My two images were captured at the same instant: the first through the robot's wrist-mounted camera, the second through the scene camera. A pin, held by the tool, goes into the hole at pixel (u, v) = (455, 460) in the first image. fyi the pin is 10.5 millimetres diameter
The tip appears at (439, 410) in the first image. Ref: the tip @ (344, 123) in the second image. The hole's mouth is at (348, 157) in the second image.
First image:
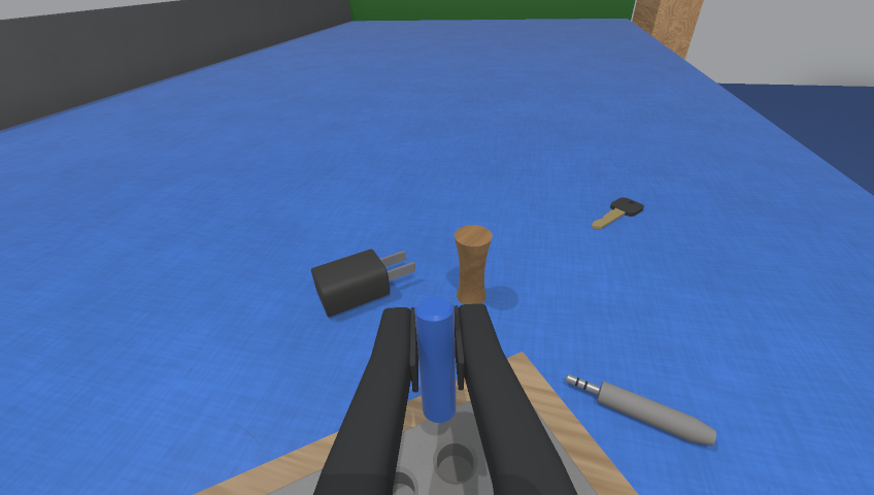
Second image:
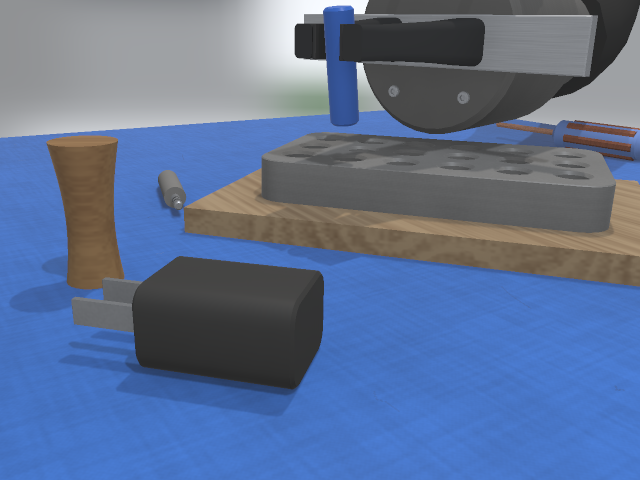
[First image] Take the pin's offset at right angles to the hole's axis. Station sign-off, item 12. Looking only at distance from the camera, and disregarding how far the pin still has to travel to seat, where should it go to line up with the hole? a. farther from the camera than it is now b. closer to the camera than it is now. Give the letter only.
b
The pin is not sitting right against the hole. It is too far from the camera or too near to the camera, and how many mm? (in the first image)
Too far from the camera, by 8.3 mm.
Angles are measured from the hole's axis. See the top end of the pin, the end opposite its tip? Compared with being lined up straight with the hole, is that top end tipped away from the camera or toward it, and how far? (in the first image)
Away from the camera, 8.1 degrees.
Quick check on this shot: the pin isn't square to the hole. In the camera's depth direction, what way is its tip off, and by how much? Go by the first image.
Toward the camera, 8.1°
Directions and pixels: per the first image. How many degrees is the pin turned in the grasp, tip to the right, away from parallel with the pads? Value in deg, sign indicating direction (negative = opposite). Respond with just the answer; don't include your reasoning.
0.2
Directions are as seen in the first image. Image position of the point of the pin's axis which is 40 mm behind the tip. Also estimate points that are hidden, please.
(434, 306)
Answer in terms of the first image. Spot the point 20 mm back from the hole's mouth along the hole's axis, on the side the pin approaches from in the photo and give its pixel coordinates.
(455, 426)
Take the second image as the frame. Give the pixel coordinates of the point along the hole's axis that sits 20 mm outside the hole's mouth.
(350, 104)
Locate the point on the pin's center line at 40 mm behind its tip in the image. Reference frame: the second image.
(338, 7)
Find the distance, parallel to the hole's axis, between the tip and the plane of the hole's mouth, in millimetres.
14.3 mm
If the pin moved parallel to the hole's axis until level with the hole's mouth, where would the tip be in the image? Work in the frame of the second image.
(343, 162)
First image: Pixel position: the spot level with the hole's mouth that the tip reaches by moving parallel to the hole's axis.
(440, 434)
